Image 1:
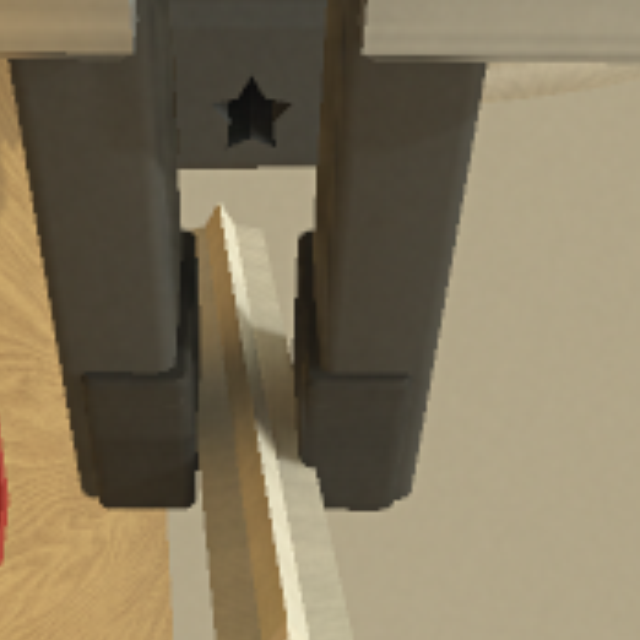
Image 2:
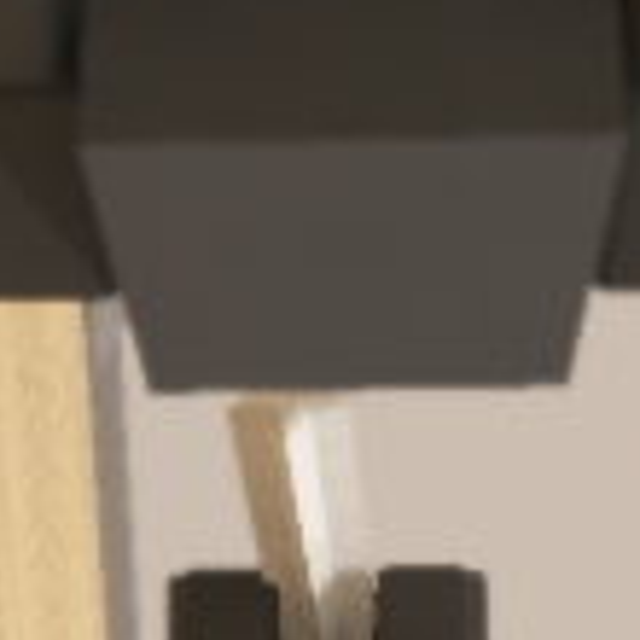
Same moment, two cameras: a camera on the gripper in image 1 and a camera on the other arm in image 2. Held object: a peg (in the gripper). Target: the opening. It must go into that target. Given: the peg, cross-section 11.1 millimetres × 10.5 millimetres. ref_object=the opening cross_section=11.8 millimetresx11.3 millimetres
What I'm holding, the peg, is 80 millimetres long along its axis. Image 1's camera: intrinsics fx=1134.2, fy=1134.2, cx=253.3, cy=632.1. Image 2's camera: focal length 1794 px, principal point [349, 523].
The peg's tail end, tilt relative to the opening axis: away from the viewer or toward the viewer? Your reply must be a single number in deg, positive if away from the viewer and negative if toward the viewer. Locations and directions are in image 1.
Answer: -12
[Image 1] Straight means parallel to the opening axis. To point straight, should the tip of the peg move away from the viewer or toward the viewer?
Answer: toward
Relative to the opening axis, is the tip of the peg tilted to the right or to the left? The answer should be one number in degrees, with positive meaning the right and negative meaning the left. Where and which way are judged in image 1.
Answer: -4
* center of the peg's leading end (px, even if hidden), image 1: [219, 242]
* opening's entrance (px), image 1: [251, 116]
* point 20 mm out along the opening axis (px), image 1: [255, 200]
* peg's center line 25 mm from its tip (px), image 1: [234, 335]
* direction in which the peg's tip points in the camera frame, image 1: [-0.09, -0.68, 0.73]
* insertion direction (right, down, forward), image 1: [-0.03, -0.82, 0.56]
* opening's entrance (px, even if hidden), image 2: [335, 218]
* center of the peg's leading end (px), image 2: [286, 385]
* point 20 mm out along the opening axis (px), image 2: [340, 339]
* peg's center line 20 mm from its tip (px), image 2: [307, 508]
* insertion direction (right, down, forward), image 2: [-0.01, -0.35, -0.94]
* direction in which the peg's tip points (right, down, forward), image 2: [-0.08, -0.54, -0.84]
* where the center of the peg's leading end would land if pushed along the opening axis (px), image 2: [268, 218]
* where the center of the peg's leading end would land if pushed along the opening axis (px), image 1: [217, 117]
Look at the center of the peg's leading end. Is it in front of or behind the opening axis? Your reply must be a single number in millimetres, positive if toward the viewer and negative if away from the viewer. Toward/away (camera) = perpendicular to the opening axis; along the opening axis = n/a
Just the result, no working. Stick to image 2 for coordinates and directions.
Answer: -0.4
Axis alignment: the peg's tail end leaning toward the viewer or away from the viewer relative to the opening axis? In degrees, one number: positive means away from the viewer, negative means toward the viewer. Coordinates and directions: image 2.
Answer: -13
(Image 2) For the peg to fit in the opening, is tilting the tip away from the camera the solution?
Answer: No
